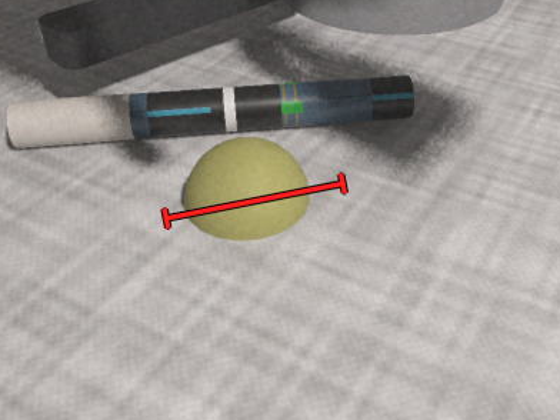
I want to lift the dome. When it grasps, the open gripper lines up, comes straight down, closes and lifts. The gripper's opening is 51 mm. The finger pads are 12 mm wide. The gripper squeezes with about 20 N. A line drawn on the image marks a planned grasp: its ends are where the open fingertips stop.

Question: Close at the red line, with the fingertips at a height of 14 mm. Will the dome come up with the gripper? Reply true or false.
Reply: false
